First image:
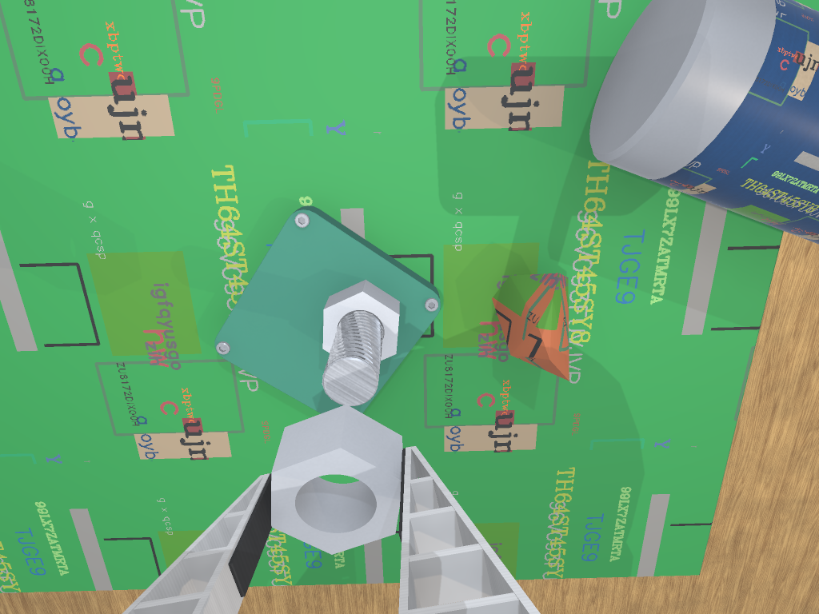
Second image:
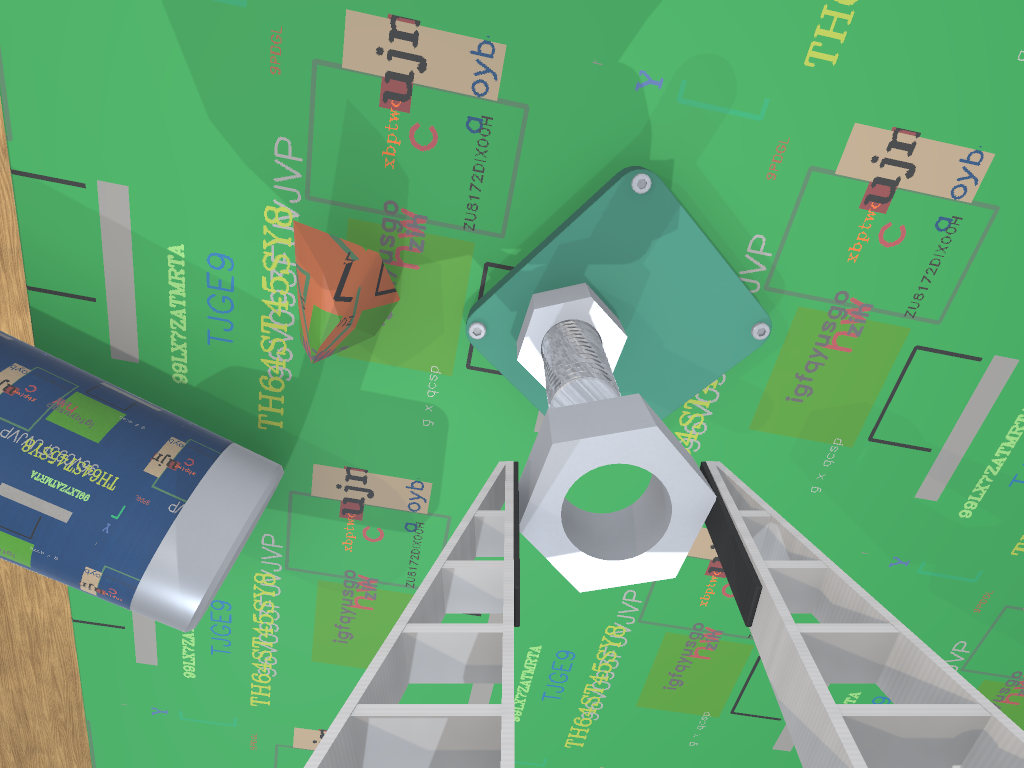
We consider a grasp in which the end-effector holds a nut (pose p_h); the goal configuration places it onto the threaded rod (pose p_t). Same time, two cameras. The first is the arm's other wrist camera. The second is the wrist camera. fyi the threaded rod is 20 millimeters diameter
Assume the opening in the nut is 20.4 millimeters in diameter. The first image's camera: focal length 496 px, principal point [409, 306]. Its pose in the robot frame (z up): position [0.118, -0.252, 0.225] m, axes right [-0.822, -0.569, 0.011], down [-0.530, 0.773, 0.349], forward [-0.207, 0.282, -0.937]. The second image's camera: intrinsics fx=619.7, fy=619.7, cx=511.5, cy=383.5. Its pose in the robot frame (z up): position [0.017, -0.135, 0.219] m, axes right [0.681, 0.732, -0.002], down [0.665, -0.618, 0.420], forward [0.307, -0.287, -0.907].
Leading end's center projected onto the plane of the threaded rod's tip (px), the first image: [353, 392]
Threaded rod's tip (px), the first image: [350, 383]
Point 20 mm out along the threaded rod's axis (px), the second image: [595, 449]
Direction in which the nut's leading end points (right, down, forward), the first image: [-0.03, -0.44, 0.90]
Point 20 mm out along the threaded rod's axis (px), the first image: [343, 415]
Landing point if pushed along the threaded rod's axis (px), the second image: [585, 397]

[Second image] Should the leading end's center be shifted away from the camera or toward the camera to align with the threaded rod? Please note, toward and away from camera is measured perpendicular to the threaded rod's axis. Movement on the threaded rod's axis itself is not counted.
Away

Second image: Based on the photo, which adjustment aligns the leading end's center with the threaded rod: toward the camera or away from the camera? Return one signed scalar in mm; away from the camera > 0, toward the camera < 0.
4.0
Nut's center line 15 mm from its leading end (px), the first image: [336, 498]
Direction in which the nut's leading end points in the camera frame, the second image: [0.00, -0.33, 0.94]

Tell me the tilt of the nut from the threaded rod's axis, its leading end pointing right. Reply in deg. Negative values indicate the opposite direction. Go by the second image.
-1

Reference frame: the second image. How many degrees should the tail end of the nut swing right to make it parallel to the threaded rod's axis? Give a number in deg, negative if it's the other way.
-1
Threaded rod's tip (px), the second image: [586, 410]
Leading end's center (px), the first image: [342, 456]

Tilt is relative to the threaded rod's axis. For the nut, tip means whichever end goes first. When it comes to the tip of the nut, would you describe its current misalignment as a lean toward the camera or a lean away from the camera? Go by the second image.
Away
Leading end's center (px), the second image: [603, 470]
